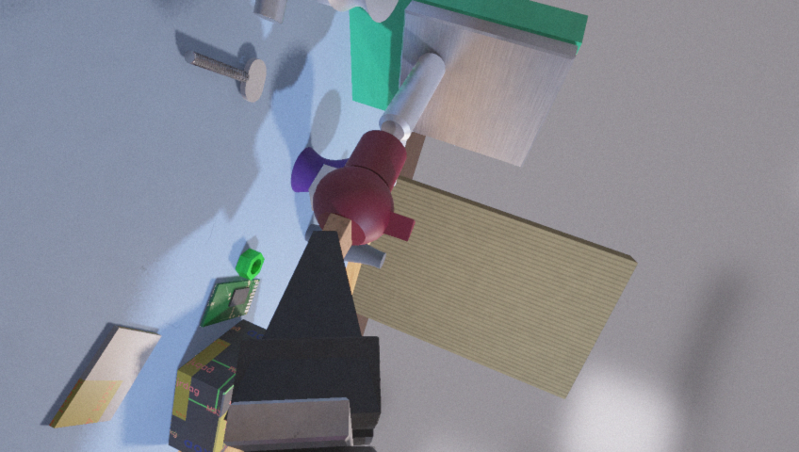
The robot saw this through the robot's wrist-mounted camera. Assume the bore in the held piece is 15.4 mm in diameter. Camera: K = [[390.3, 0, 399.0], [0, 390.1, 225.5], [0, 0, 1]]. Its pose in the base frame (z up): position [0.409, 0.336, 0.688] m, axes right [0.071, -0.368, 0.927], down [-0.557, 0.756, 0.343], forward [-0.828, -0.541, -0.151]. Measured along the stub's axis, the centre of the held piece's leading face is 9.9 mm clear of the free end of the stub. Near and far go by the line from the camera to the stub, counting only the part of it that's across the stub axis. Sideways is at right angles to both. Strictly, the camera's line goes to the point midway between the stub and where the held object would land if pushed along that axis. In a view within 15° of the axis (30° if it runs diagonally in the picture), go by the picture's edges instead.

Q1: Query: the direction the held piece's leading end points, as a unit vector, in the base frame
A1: [0.00, -1.00, -0.05]

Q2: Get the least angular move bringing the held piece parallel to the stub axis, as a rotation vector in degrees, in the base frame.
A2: [-3, 0, 0]

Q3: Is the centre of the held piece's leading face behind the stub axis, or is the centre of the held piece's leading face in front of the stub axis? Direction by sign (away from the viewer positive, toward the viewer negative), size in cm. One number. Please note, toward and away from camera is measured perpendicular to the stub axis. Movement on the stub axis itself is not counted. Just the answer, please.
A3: +0.23

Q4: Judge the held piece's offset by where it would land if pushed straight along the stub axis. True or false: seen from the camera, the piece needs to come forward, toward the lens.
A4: True

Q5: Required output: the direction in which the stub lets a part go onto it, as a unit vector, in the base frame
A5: [0.00, -1.00, 0.00]

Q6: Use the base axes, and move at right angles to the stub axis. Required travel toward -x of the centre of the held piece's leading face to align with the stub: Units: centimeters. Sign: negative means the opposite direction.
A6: -0.24

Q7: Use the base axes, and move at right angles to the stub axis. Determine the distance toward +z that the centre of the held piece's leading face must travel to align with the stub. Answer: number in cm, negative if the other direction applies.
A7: +0.01

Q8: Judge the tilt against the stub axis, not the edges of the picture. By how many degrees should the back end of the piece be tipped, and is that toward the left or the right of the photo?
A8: 3°, toward the left.
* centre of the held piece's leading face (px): (383, 149)
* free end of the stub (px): (392, 130)
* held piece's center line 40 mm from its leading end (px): (346, 220)
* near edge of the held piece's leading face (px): (392, 134)
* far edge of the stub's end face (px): (388, 138)
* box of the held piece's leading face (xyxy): [360, 129, 406, 167]
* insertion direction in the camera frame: [0.37, -0.76, 0.54]
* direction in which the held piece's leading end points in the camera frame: [0.32, -0.77, 0.55]
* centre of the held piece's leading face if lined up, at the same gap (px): (383, 145)
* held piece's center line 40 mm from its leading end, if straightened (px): (341, 219)
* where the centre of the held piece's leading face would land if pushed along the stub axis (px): (392, 134)
